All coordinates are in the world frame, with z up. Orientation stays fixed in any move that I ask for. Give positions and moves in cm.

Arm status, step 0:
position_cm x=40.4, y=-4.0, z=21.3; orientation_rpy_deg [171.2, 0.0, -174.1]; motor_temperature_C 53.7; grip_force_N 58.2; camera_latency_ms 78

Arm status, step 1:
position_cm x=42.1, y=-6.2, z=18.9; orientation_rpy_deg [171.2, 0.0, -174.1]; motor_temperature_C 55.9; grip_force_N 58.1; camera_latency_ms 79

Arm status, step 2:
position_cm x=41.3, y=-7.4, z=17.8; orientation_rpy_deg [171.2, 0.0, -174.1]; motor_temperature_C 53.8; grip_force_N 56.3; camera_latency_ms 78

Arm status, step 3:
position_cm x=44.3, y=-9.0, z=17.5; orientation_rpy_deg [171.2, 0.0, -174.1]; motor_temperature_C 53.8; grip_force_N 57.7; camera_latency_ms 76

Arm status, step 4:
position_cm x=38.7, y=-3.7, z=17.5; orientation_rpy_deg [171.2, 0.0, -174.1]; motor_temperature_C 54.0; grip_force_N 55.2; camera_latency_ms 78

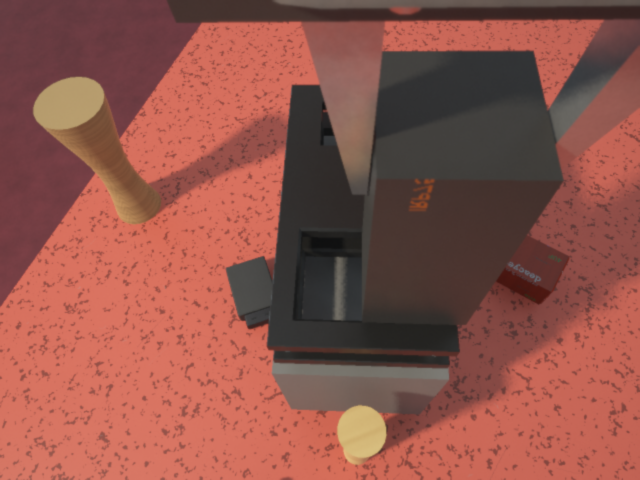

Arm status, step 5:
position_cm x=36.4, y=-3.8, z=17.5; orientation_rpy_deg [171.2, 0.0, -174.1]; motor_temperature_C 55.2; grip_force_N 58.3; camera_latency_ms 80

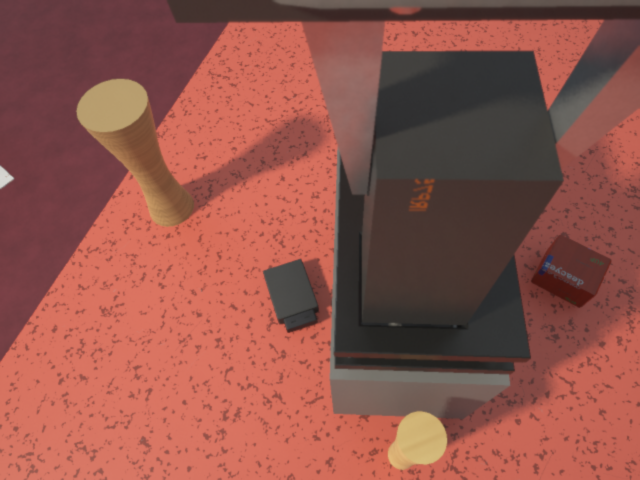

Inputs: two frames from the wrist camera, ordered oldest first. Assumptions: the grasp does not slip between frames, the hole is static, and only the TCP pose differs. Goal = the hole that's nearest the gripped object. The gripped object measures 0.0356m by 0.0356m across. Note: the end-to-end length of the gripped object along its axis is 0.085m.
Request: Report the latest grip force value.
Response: 58.3 N

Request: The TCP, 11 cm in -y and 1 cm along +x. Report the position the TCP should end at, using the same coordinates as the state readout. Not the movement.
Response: x=37.4, y=-14.8, z=17.5
